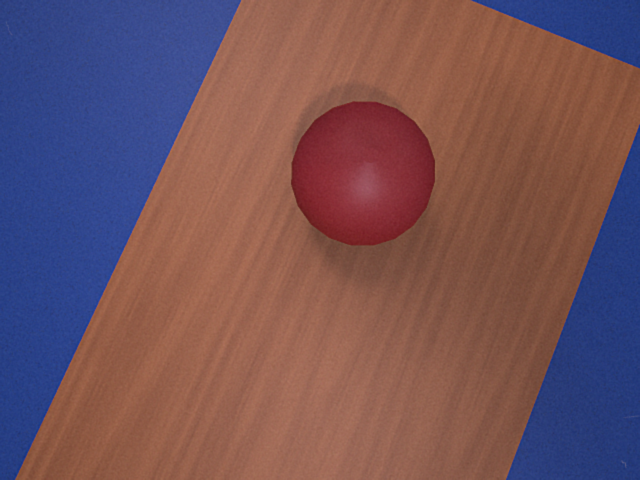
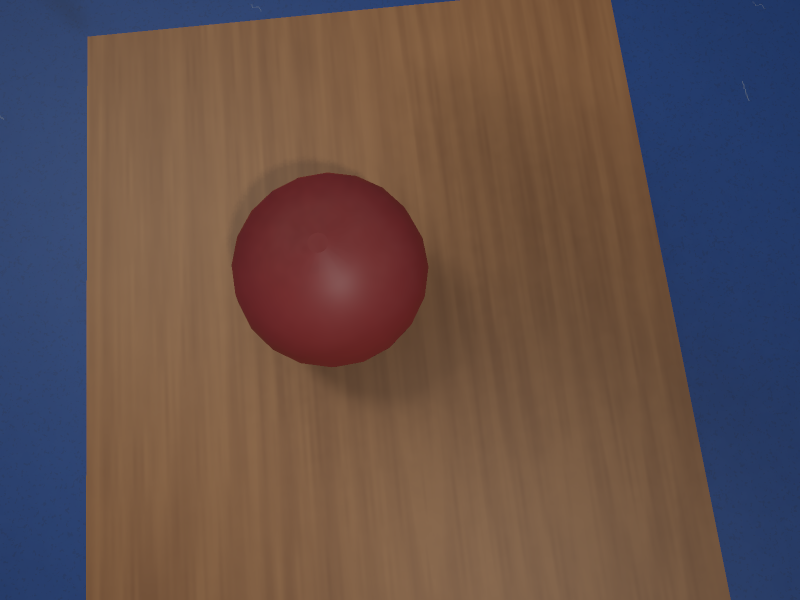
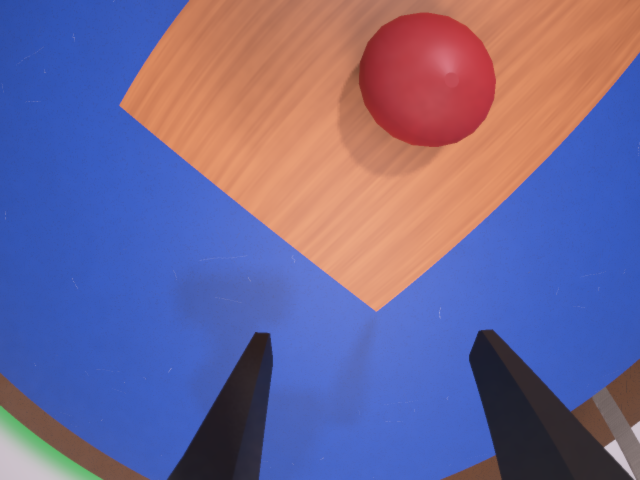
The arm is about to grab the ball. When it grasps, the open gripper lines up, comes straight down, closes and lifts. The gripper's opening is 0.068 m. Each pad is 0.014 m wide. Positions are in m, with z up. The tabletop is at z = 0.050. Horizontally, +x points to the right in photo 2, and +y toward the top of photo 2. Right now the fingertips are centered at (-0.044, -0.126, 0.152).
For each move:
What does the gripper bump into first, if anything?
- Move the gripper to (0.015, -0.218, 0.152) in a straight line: Nothing
